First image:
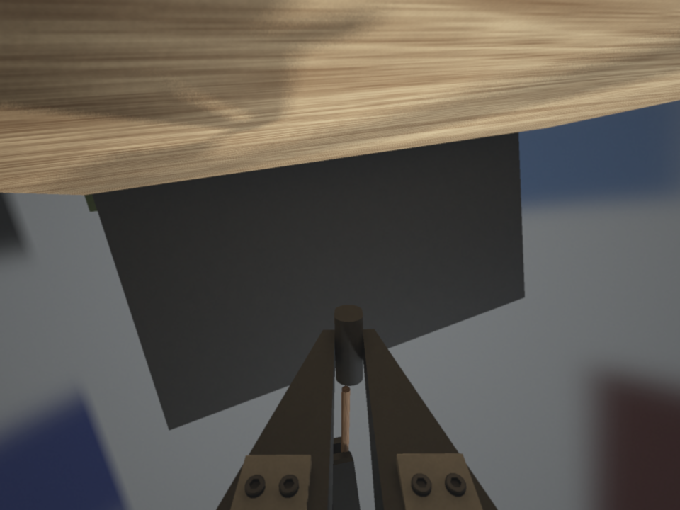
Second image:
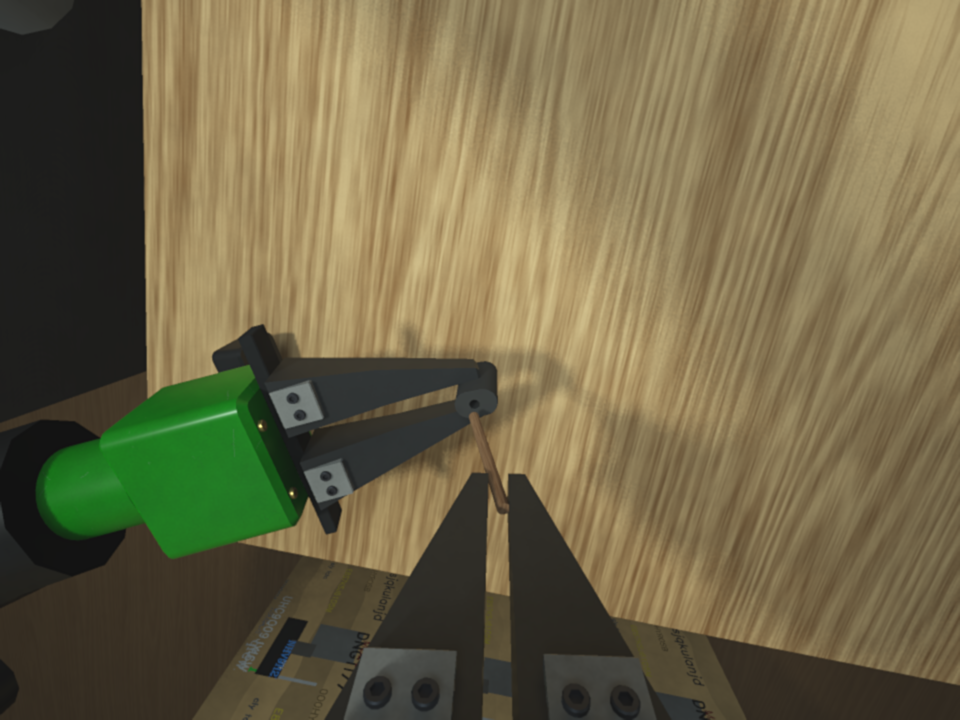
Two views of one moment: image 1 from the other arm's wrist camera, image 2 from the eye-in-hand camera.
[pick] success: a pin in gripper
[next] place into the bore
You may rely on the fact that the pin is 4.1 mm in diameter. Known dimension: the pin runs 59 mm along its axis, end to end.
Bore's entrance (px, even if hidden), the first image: (349, 374)
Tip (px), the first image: (345, 389)
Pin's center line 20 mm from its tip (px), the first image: (345, 418)
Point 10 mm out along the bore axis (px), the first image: (349, 393)
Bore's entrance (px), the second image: (474, 404)
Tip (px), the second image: (473, 416)
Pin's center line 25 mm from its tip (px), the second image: (484, 448)
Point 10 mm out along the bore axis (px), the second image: (473, 415)
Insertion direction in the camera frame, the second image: [0.04, -0.37, 0.93]
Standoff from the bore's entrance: 7.5 mm
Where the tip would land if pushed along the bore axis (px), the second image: (474, 407)
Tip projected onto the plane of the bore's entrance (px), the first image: (345, 375)
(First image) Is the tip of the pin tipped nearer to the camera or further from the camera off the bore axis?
Nearer
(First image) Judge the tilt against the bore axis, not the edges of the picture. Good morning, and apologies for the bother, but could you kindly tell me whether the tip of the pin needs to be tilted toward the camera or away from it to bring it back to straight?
Away
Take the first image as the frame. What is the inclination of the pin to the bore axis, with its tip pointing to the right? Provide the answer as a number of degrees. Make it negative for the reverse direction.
1
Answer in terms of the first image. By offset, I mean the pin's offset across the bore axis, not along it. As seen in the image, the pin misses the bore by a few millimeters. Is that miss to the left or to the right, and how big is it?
To the left, 1.6 mm
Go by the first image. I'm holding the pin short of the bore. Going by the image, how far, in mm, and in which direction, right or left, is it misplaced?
1.6 mm, left
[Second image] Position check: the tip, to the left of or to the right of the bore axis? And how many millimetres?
0.2 mm right
